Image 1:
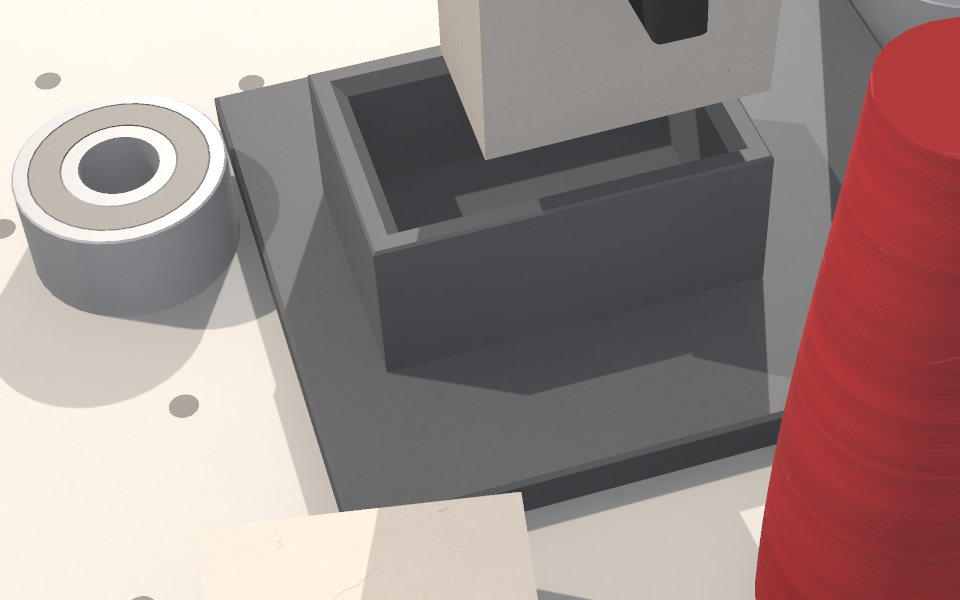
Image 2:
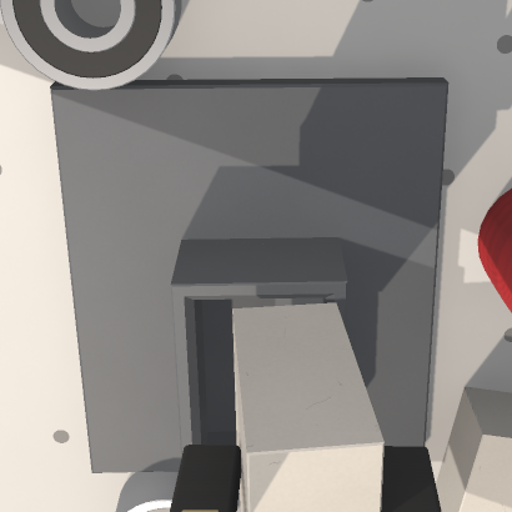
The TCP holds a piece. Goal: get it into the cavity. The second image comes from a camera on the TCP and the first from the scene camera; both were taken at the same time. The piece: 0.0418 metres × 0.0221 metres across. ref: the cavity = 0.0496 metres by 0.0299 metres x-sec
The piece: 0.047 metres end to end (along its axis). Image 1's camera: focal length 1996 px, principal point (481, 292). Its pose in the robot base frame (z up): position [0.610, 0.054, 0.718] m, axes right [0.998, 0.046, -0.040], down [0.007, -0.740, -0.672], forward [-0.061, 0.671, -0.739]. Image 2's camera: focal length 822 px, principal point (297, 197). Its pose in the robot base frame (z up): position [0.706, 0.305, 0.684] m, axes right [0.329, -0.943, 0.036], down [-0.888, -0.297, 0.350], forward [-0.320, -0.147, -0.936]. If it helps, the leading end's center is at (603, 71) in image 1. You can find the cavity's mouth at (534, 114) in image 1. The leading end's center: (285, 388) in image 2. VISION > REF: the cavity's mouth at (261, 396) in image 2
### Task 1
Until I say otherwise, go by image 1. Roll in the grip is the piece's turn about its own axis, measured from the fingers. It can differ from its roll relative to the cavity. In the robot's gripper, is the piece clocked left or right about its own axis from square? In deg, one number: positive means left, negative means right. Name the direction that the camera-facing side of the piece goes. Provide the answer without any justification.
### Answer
0
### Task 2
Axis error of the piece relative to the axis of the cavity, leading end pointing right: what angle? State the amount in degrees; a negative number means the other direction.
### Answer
-1
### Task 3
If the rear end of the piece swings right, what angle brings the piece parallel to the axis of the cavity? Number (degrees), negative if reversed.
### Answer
-1
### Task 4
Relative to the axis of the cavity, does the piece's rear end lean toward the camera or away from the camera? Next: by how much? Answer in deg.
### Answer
toward, 5°
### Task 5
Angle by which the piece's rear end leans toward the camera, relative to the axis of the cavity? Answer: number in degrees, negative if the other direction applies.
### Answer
5
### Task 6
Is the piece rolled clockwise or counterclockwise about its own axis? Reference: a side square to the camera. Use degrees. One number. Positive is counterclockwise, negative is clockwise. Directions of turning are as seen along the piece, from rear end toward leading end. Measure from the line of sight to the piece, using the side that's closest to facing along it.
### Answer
20
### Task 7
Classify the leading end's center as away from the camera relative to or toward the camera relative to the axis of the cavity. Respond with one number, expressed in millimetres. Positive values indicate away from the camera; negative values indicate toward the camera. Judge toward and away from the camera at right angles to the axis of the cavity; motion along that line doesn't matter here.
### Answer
-2.4
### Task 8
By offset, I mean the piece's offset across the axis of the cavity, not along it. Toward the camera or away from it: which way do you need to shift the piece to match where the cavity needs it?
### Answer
Away
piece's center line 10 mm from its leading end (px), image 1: (605, 21)
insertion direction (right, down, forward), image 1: [0.04, 0.67, 0.74]
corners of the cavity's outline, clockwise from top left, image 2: (193, 304), (326, 301), (323, 480), (202, 483)
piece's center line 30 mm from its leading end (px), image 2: (302, 480)
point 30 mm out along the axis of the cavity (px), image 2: (260, 482)
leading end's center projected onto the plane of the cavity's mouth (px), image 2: (284, 363)
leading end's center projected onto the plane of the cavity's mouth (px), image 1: (603, 124)
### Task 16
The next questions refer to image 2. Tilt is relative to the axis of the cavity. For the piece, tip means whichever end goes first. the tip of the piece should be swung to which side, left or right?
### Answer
right
